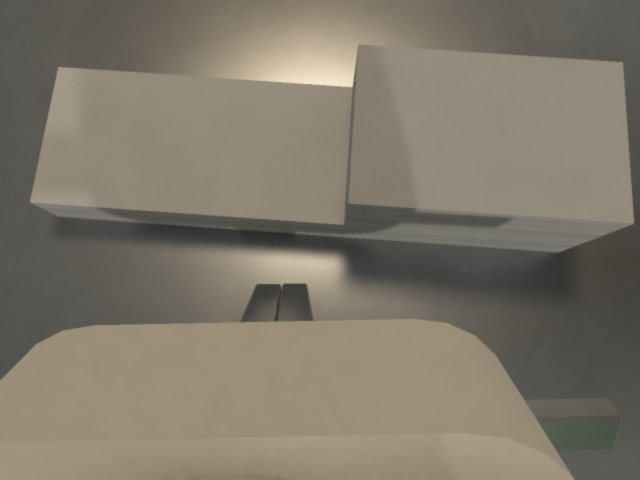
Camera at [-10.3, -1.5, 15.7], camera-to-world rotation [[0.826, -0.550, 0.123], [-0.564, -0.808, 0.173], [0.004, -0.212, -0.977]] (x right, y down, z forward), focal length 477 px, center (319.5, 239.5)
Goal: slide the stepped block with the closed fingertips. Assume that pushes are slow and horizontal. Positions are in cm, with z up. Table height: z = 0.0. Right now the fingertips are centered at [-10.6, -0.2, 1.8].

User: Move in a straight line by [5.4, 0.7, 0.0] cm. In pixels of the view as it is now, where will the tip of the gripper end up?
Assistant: [416, 190]

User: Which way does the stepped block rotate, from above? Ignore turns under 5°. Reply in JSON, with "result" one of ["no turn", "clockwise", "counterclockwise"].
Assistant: {"result": "counterclockwise"}
